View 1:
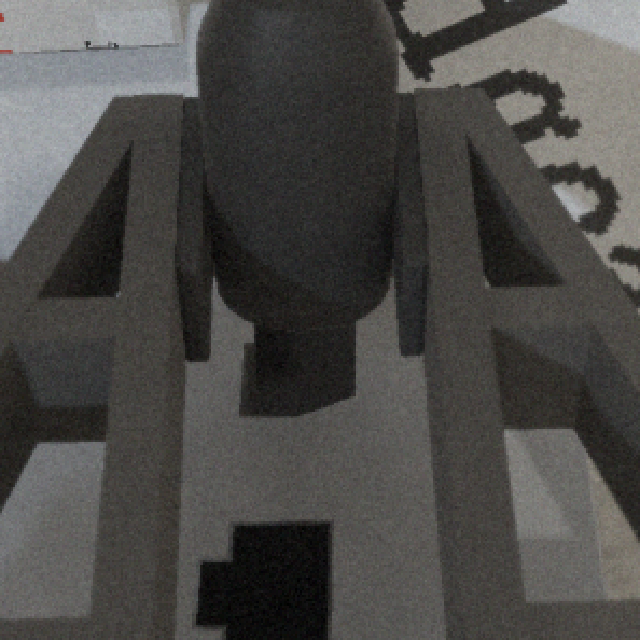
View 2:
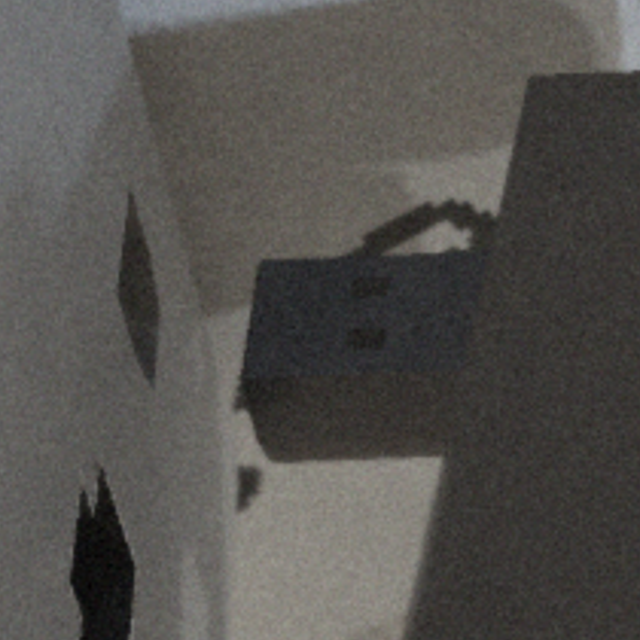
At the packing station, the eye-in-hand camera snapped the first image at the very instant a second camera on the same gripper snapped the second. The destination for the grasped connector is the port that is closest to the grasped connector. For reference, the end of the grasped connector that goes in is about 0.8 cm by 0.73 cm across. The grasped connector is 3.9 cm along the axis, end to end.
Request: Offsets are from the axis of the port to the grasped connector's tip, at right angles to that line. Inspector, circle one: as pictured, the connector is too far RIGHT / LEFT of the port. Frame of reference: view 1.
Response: Right
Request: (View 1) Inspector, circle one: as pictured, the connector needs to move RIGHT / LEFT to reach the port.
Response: Left
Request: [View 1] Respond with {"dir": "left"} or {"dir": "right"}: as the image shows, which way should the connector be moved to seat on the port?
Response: {"dir": "left"}
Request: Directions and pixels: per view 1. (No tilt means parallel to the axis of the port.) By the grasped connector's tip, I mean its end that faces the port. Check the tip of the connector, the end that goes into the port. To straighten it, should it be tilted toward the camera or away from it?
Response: Toward the camera
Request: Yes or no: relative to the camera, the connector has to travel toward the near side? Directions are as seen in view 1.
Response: No
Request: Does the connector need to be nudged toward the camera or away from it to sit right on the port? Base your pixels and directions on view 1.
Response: Away from it
